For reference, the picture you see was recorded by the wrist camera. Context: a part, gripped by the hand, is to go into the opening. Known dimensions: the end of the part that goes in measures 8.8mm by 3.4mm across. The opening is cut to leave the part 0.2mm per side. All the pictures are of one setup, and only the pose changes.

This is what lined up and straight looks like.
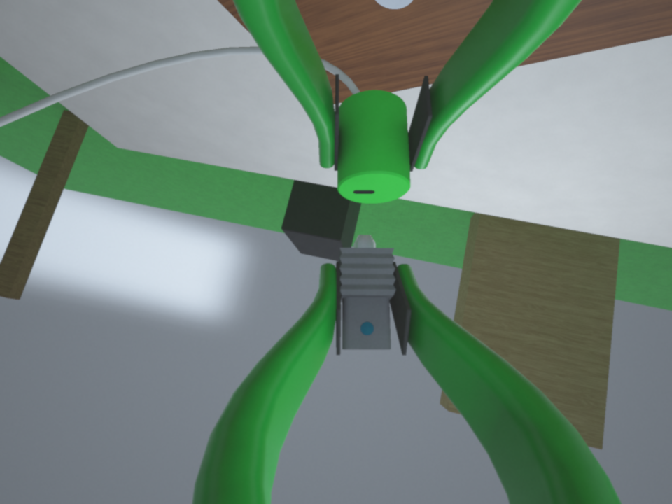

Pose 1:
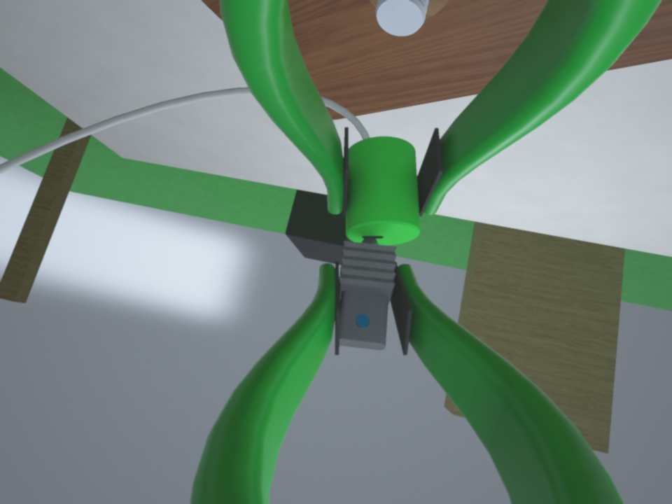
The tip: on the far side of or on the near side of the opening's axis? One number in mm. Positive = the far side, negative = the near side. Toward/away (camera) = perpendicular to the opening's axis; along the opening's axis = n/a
1

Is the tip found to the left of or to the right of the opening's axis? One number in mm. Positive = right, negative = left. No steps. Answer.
-1

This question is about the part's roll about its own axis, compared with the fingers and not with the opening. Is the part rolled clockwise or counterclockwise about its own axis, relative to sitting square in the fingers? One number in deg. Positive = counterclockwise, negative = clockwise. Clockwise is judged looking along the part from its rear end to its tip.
1

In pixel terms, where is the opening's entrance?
(372, 237)

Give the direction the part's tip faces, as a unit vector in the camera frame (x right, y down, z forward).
[0.12, -0.86, 0.49]
